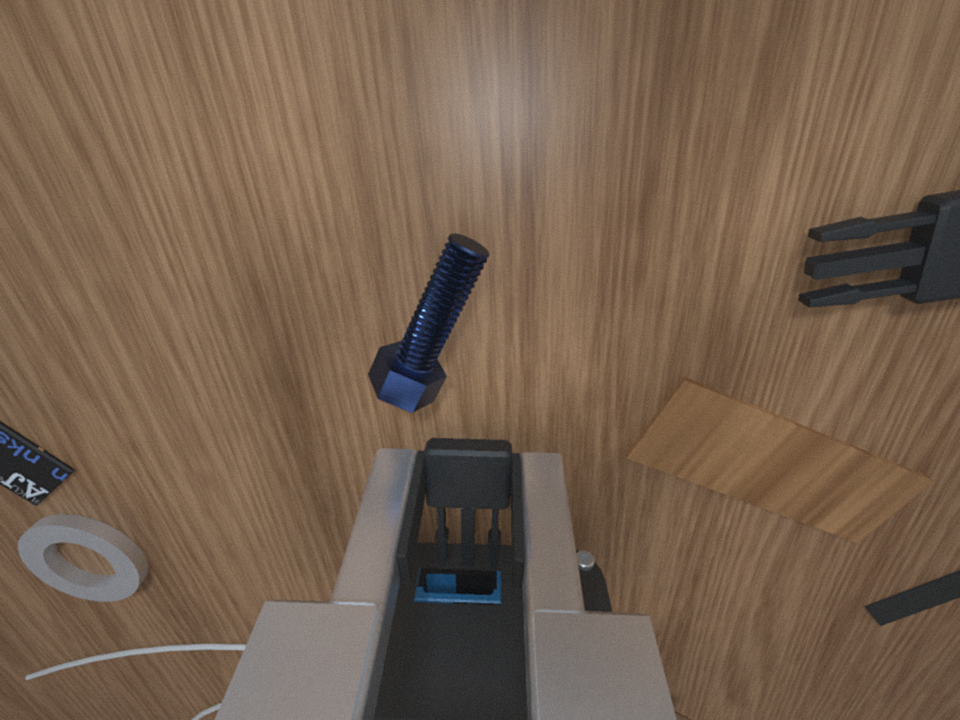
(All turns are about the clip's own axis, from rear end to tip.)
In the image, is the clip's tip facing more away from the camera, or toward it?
Away
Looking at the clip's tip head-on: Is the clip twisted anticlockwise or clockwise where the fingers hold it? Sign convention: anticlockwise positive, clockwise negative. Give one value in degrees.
0.0
